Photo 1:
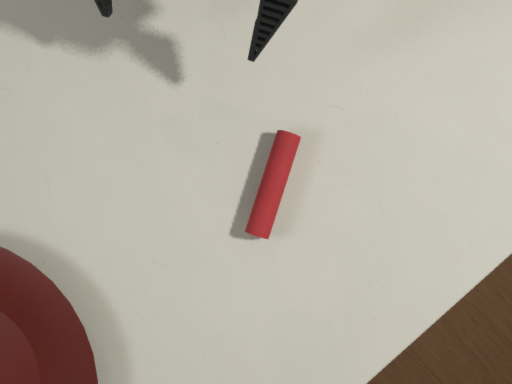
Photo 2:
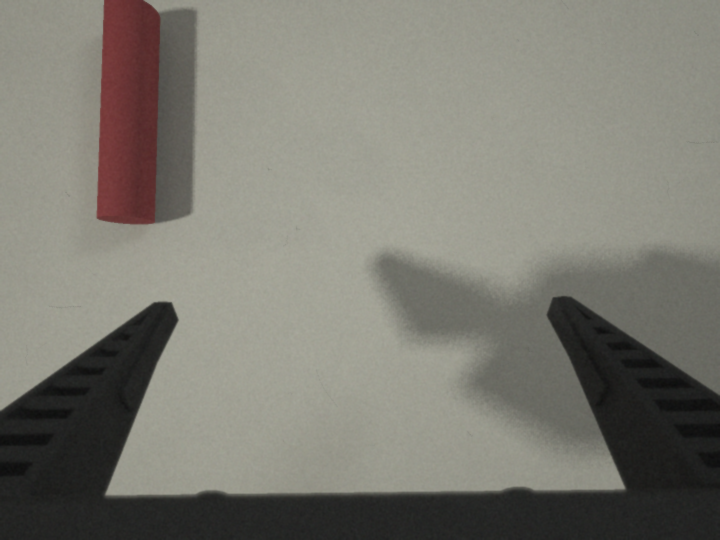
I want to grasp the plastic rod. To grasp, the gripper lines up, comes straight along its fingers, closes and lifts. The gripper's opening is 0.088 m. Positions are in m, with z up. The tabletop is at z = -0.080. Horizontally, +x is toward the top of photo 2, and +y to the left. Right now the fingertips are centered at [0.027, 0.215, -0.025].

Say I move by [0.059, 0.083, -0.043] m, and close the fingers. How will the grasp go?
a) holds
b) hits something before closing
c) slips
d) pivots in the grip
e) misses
a

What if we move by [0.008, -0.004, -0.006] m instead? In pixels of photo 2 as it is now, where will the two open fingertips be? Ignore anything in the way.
[202, 278] and [551, 273]
